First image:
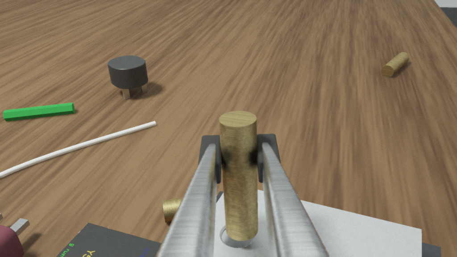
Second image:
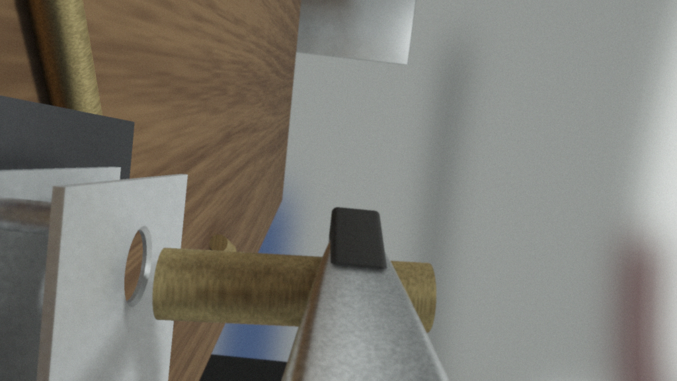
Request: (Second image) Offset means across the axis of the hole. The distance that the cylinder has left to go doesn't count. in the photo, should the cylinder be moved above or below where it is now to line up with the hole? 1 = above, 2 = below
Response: 1
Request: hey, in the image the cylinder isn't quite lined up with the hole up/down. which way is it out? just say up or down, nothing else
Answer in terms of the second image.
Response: down
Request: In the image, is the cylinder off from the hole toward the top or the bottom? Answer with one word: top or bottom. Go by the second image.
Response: bottom
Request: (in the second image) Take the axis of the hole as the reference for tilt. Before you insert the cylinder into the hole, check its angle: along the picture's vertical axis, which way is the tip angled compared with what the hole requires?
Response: Down
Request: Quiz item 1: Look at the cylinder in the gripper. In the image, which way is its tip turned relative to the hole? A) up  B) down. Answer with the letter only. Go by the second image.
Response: B
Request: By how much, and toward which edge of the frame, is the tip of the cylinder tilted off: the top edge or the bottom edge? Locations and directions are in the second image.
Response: 3° toward the bottom edge
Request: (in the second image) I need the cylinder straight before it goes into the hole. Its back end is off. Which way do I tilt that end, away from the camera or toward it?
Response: Toward the camera.
